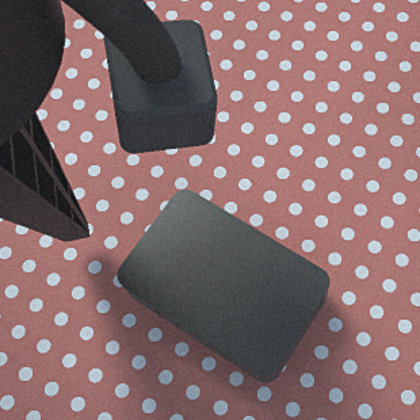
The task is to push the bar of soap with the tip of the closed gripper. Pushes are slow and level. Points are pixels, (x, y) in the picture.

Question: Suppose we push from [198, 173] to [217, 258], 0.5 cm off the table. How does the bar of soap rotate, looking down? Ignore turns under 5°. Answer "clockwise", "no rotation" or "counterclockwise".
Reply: counterclockwise
